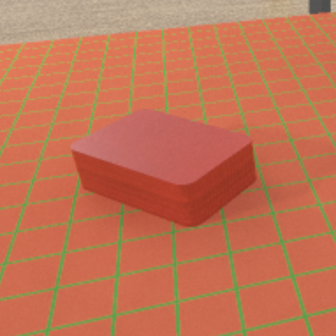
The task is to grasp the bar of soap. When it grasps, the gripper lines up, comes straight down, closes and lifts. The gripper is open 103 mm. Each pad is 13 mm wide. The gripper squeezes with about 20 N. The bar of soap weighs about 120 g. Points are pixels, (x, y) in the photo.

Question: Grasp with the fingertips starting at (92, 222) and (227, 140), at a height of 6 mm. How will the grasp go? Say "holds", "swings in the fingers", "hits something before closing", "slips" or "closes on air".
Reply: holds
